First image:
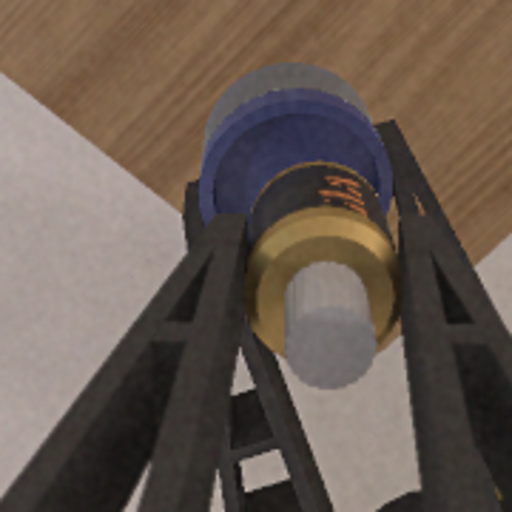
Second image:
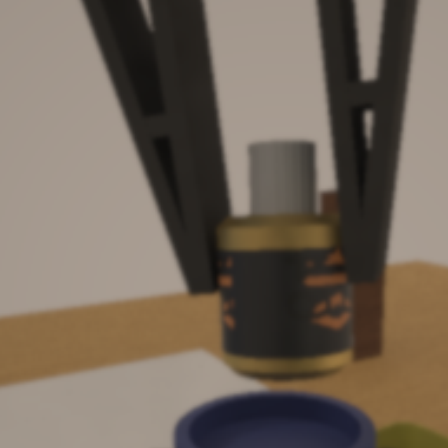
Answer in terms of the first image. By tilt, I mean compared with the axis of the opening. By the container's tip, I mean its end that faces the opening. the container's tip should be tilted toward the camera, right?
yes
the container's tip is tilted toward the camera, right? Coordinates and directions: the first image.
no
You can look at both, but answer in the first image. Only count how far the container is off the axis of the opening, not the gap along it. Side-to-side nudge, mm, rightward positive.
-2.6 mm
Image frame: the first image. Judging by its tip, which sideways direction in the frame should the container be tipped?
Left
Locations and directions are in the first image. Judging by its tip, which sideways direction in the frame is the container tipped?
Right
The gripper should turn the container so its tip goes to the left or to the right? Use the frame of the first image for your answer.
So the tip goes to the left.
